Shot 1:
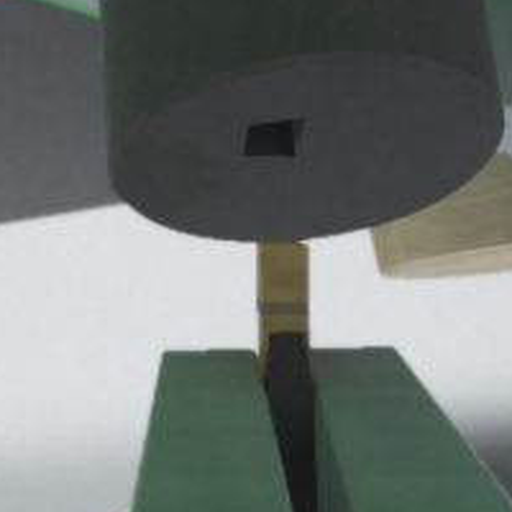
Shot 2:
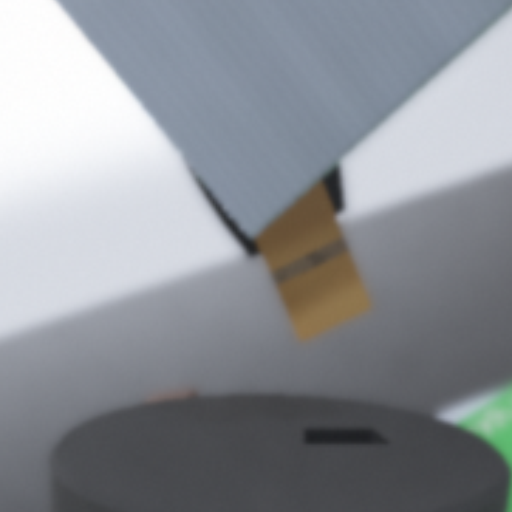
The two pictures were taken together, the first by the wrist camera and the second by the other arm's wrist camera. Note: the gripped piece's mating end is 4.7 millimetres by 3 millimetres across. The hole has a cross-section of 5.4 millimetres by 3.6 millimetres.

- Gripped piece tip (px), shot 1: (281, 242)
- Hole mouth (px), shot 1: (272, 139)
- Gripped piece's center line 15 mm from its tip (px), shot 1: (284, 465)
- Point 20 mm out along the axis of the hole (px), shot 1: (302, 430)
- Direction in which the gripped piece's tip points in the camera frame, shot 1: [-0.03, -0.99, -0.13]
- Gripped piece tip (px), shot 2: (332, 322)
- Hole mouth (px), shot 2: (342, 435)
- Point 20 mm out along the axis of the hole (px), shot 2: (368, 87)
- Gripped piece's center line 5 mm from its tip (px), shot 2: (300, 244)
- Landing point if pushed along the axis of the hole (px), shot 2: (325, 436)
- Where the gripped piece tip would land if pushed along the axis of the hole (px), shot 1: (271, 147)
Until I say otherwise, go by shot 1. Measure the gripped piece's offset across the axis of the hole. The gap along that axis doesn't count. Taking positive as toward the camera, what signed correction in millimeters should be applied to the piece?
+1.1 mm
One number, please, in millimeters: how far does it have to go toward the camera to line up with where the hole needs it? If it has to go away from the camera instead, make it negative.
+1.1 mm
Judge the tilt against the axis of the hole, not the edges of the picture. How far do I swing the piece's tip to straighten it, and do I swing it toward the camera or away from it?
26°, away from the camera
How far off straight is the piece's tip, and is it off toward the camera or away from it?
26°, toward the camera
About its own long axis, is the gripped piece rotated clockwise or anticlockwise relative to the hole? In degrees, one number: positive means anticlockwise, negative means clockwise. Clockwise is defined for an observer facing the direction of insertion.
0
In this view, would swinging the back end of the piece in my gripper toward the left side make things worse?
Yes
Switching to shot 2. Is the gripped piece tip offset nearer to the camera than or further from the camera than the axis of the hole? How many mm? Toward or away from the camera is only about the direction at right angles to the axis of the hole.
Nearer, 0.2 mm
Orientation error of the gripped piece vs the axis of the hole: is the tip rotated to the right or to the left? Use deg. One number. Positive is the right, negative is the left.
26
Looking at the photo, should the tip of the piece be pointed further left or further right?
It should be pointed further left.
